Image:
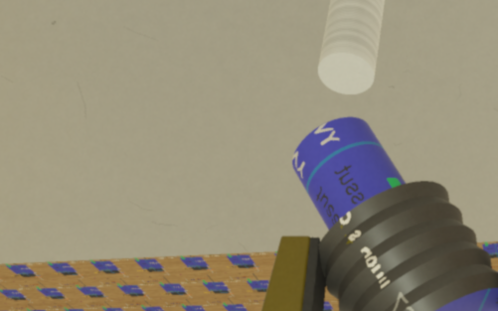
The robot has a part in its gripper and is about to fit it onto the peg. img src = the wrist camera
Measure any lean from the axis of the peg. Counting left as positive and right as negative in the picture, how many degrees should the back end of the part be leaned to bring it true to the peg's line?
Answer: 33°
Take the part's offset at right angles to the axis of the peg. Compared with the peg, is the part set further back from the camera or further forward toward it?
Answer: Further forward
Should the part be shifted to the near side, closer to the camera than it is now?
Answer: No
